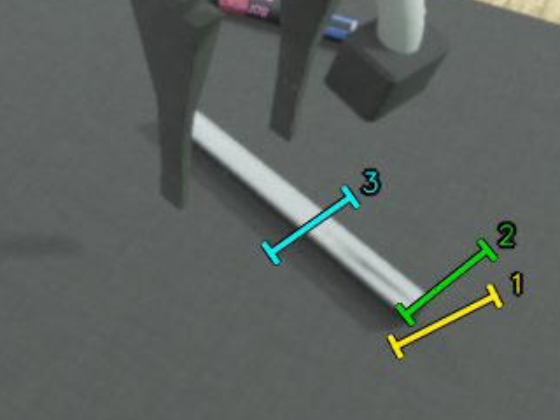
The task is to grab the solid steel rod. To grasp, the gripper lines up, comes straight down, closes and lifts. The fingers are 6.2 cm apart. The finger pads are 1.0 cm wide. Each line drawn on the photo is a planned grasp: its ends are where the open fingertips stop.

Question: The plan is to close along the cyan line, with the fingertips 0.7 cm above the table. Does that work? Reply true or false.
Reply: true
